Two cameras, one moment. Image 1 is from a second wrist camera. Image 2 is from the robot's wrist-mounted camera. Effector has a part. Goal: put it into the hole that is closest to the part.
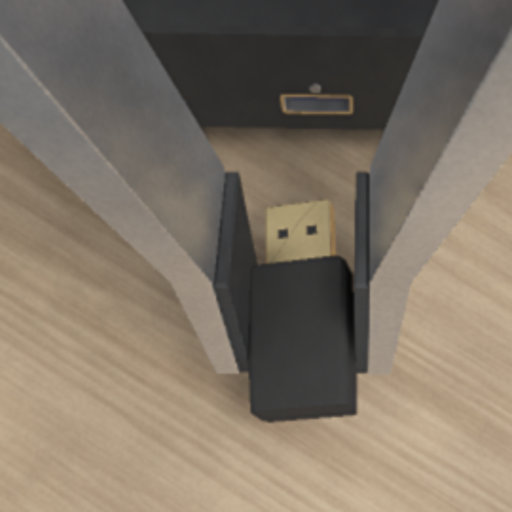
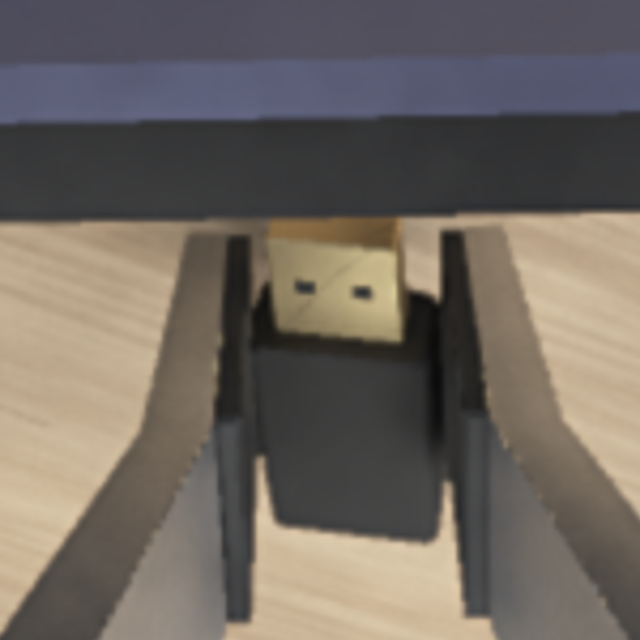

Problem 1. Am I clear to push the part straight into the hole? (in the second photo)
No. Tilt the part's tail end 3.4 degrees left and 3.2 degrees farther from the camera, pivoting on its tip. Roll it 11.0 degrees clockwise, as seen from its tail end. Move the part 2 mm right and 1 mm farther from the camera. Then push it straight in.

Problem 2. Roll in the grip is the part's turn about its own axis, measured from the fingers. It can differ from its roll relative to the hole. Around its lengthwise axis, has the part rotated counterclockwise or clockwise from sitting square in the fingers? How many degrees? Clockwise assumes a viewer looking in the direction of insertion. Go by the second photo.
11.2 degrees counterclockwise

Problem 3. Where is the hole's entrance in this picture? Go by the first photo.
(317, 104)

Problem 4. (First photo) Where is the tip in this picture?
(300, 208)

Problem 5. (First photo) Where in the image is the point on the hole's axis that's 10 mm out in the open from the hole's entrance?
(315, 153)

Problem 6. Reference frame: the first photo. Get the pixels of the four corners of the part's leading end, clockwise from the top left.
(264, 207), (329, 198), (335, 210), (272, 218)

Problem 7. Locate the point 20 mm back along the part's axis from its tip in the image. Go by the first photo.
(302, 312)

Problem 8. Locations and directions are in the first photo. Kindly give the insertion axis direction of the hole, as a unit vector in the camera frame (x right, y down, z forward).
[0.02, -0.99, 0.17]

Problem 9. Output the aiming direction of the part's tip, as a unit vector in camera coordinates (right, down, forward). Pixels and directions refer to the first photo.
[-0.04, -0.97, 0.23]

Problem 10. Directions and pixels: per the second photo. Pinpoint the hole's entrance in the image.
(358, 38)

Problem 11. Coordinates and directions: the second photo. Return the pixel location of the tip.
(333, 227)

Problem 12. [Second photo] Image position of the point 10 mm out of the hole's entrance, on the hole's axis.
(358, 123)

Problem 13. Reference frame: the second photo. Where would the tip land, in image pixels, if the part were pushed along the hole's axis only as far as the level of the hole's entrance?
(330, 50)

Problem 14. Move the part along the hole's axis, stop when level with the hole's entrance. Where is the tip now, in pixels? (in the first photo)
(304, 99)

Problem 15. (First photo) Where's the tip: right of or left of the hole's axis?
left

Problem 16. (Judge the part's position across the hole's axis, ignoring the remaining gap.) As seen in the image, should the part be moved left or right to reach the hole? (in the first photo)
Right

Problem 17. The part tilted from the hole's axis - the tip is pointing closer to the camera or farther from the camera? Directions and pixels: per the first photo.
farther

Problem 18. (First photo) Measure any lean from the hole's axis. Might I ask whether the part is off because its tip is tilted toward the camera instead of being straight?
No
